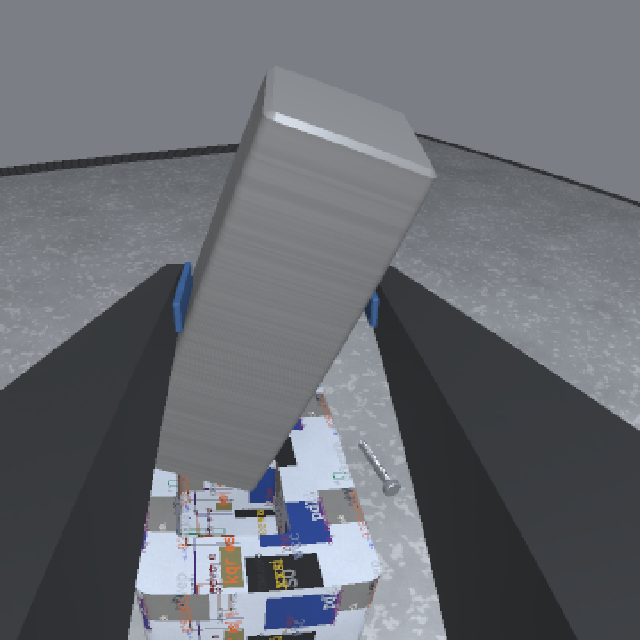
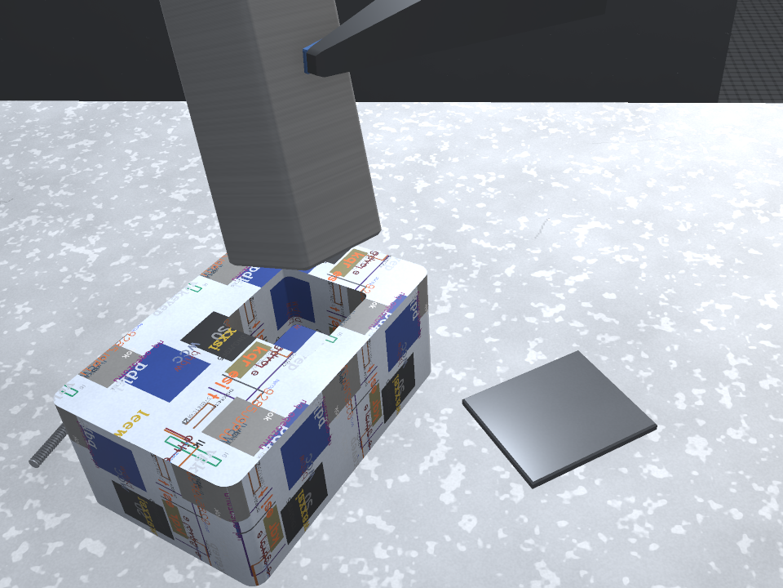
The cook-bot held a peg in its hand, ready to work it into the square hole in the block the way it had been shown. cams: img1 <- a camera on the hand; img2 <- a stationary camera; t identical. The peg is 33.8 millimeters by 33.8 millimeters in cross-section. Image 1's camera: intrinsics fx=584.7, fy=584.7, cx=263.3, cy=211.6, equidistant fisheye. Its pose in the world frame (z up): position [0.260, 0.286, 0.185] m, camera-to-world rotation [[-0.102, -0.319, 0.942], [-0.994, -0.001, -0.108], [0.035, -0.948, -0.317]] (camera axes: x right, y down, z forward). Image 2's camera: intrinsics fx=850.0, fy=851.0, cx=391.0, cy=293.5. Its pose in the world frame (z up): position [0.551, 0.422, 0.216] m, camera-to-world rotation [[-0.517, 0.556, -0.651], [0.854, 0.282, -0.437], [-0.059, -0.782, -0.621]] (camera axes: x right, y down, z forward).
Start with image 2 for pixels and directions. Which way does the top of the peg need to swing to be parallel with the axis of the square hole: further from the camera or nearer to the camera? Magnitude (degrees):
20° nearer

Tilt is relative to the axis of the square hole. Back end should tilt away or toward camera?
toward

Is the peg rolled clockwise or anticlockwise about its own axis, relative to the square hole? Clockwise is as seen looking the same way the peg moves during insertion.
clockwise

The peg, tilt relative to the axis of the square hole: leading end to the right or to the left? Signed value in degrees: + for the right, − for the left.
+4

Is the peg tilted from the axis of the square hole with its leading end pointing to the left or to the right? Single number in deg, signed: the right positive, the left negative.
+4

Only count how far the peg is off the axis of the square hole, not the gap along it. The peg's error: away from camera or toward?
Toward the camera.
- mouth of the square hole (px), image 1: (230, 496)
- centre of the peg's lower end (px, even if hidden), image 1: (201, 435)
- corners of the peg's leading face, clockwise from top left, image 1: (158, 382), (254, 409), (249, 490), (140, 462)
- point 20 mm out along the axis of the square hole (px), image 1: (230, 451)
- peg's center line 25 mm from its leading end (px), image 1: (226, 380)
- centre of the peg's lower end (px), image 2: (306, 249)
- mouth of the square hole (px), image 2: (296, 309)
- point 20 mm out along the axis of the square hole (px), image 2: (287, 258)
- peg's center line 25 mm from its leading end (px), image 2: (287, 167)
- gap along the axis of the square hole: 26 mm
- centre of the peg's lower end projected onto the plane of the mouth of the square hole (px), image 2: (316, 317)
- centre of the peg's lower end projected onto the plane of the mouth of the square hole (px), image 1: (203, 496)

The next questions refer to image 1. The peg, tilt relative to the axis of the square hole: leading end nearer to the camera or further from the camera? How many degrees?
12° further

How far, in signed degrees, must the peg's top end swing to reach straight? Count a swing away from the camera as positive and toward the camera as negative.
+12°
